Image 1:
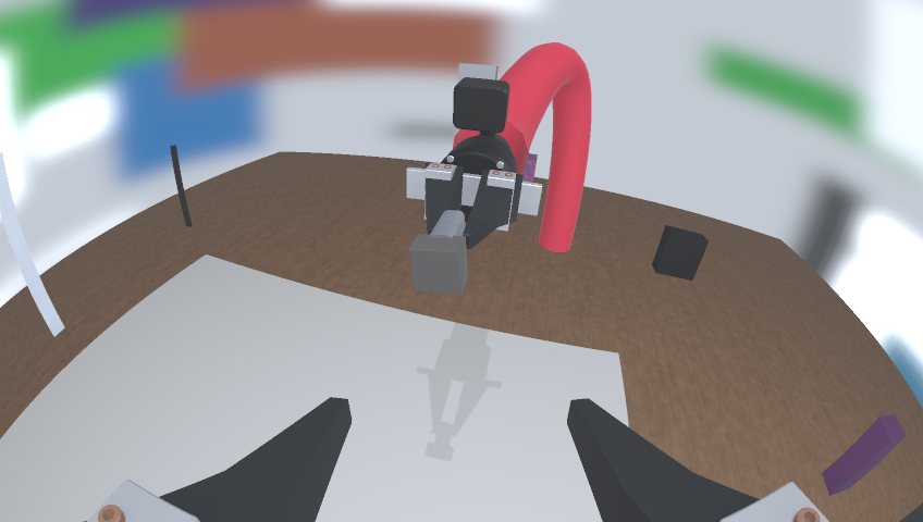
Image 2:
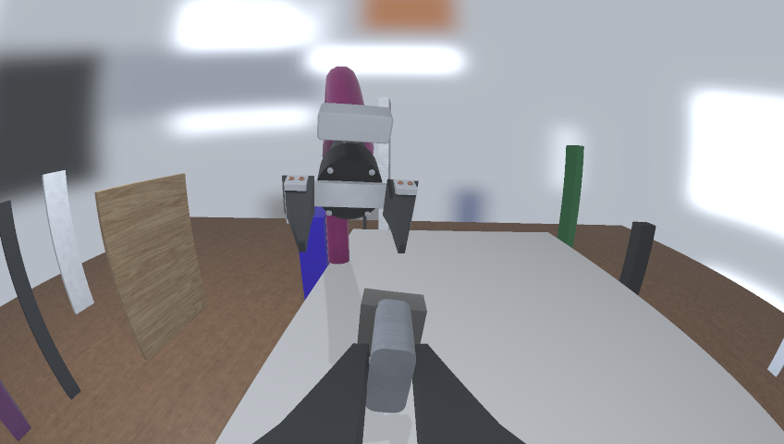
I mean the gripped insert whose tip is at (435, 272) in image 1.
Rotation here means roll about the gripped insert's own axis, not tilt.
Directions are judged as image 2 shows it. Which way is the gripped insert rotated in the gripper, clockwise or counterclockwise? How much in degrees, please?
clockwise, 7°
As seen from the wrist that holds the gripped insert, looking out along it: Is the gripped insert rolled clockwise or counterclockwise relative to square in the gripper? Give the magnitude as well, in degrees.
clockwise, 7°
